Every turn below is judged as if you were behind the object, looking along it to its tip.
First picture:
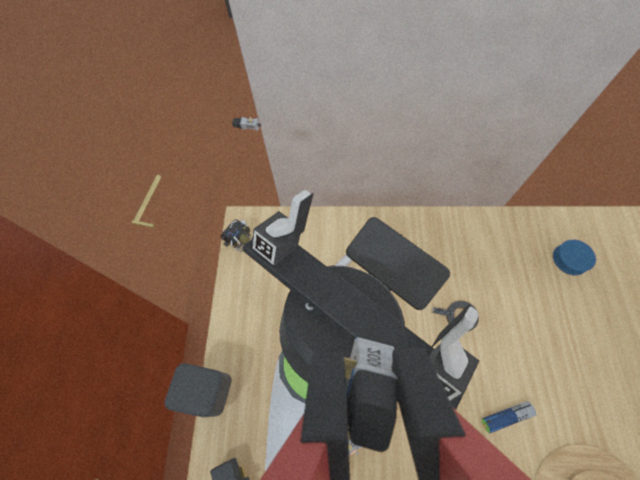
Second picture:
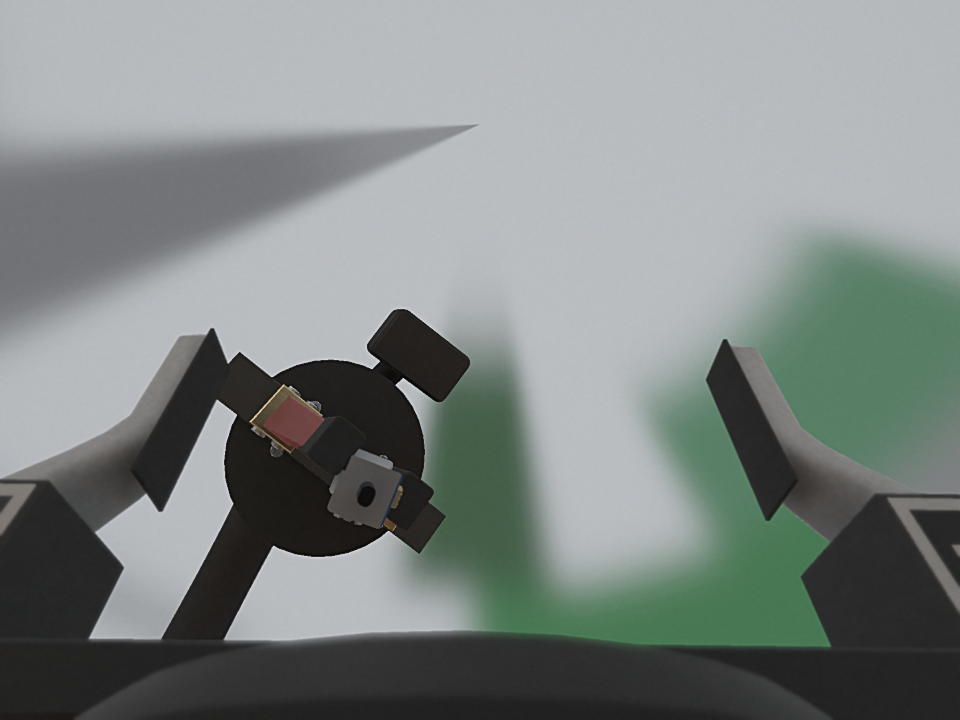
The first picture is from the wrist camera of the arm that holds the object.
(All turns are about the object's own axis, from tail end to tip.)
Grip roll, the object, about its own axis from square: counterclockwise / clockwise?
clockwise

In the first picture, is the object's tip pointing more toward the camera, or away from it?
away
